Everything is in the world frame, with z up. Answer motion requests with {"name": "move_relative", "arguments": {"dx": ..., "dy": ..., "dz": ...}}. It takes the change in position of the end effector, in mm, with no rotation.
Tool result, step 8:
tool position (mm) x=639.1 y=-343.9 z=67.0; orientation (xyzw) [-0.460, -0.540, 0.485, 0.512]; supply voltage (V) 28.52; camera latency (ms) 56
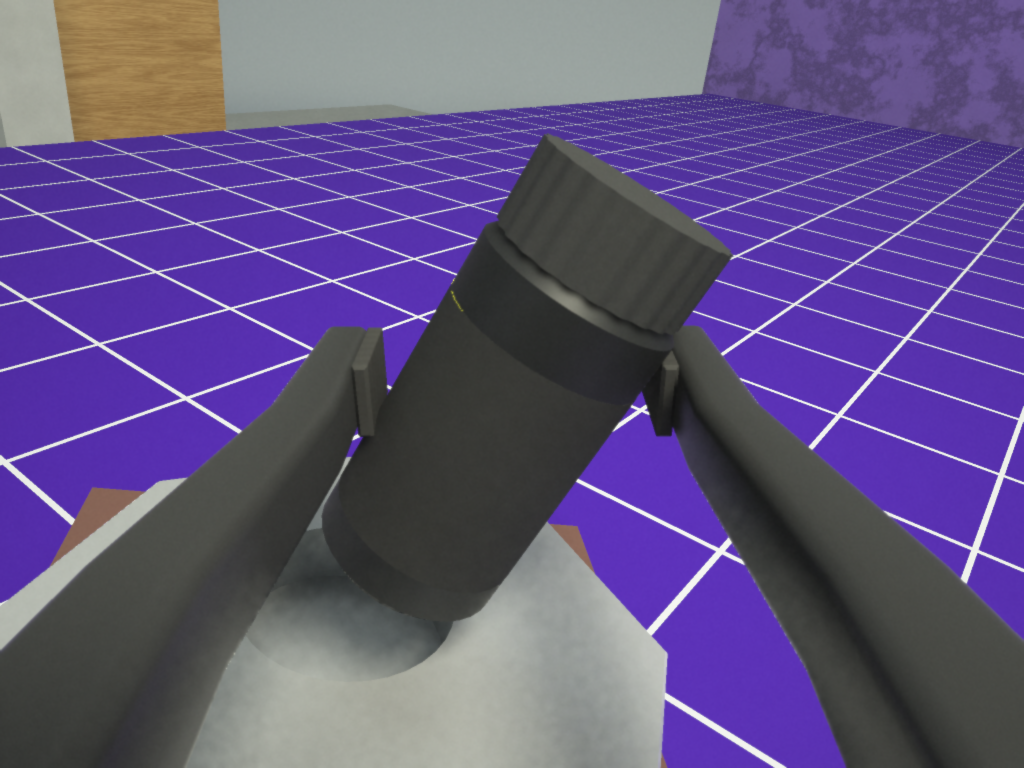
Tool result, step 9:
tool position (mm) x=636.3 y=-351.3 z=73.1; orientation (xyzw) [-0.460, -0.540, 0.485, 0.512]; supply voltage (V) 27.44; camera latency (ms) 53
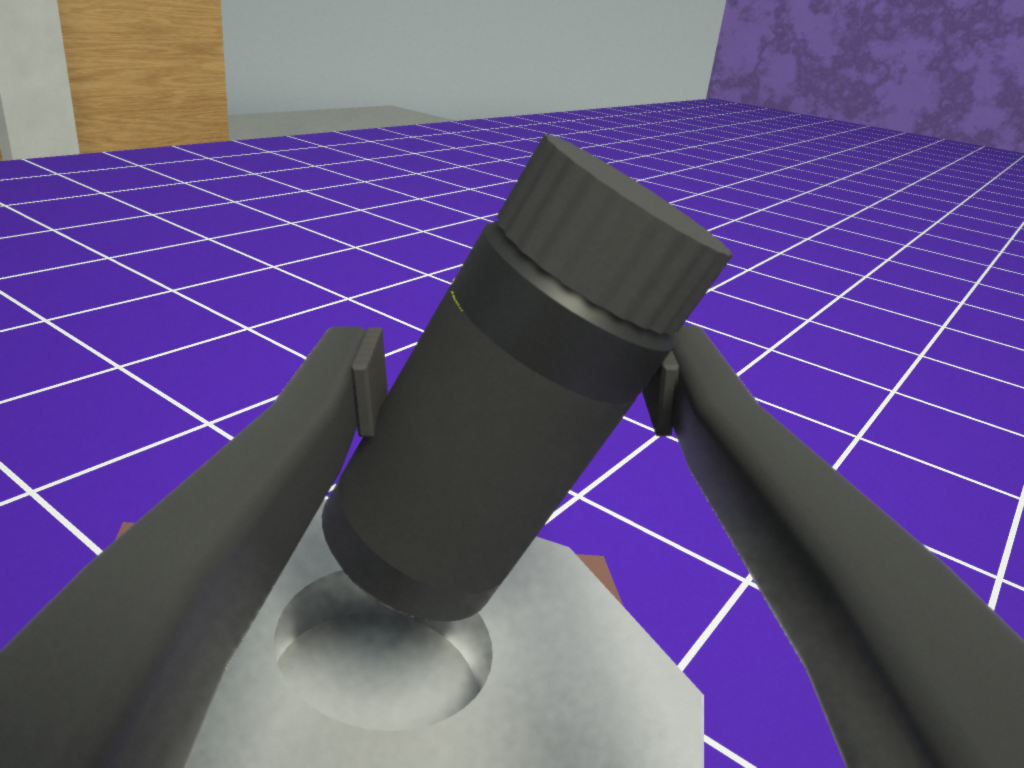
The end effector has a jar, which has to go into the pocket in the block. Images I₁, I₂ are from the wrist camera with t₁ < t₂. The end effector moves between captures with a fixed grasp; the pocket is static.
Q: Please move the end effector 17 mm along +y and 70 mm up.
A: {"name": "move_relative", "arguments": {"dx": 0.0, "dy": 17.0, "dz": 70.0}}
